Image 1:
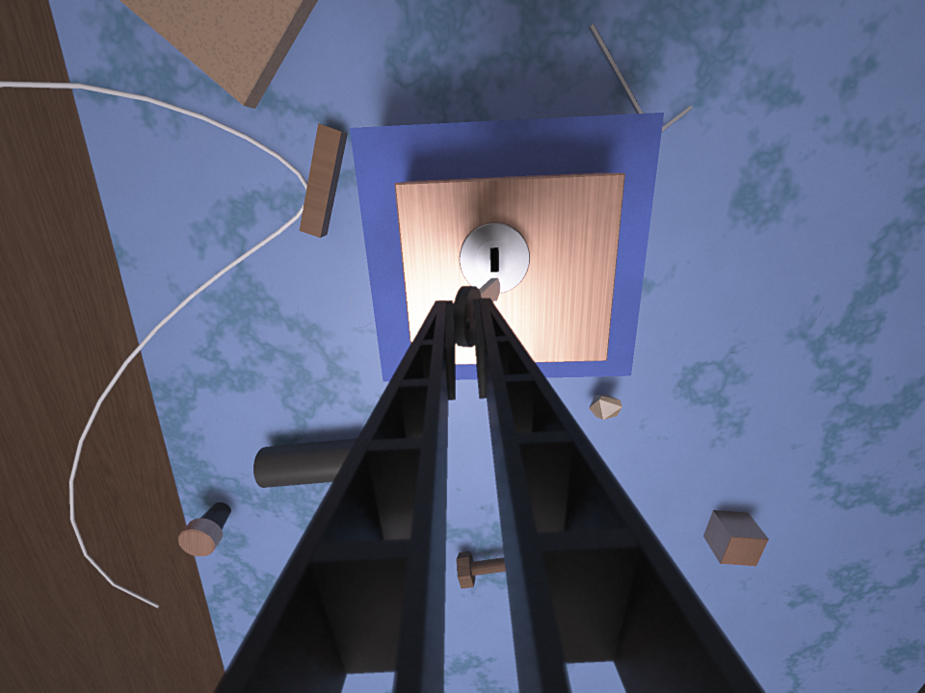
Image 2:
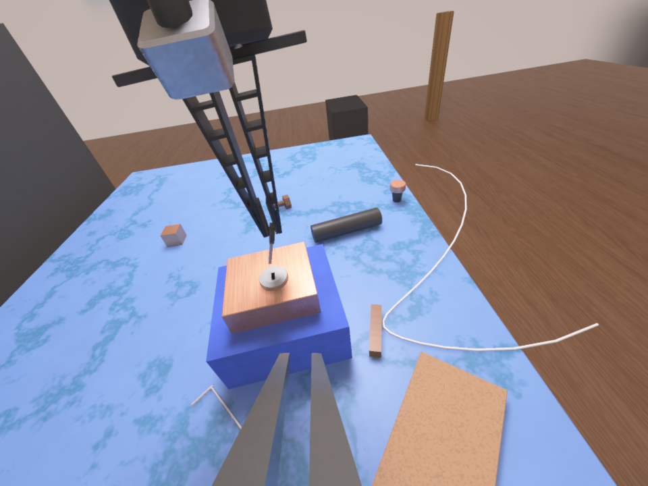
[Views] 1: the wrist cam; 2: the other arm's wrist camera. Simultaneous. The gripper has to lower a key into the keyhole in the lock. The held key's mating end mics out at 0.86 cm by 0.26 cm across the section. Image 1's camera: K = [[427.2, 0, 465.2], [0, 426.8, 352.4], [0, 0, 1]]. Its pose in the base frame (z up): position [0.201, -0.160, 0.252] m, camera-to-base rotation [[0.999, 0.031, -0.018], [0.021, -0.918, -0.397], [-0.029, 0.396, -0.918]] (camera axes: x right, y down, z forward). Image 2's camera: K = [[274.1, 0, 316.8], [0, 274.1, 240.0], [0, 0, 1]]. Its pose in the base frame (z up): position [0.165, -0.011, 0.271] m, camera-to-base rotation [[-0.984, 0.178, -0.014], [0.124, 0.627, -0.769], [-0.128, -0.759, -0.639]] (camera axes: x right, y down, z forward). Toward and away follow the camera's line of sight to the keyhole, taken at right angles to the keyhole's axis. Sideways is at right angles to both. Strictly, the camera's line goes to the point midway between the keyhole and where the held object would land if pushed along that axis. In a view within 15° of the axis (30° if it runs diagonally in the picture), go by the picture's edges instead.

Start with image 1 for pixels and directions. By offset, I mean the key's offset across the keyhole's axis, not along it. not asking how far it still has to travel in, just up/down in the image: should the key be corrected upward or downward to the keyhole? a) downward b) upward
b

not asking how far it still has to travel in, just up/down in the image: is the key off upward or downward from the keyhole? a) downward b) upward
a

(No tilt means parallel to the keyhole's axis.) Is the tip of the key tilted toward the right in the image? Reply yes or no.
yes

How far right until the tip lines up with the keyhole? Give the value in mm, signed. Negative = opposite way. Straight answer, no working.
-1

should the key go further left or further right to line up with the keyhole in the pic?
further left

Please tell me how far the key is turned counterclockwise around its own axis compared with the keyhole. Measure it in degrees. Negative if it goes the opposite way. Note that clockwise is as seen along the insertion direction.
0.0

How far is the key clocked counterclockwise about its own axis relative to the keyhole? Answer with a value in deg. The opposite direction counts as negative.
0.0
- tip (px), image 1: (497, 287)
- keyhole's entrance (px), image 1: (494, 260)
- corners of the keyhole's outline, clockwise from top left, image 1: (489, 247), (498, 247), (499, 272), (490, 272)
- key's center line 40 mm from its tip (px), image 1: (461, 323)
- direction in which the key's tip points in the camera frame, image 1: [0.31, -0.39, 0.87]
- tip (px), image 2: (269, 263)
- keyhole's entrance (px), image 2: (273, 276)
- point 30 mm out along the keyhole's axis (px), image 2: (265, 252)
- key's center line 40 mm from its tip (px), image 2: (272, 227)
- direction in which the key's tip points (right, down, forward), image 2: [-0.16, 0.79, 0.59]
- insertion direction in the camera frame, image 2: [0.13, 0.76, 0.64]
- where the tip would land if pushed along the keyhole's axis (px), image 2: (272, 270)
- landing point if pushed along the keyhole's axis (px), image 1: (496, 280)

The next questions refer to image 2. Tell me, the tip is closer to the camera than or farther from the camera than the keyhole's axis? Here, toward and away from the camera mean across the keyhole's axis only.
farther

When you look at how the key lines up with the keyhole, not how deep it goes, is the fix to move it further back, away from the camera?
No
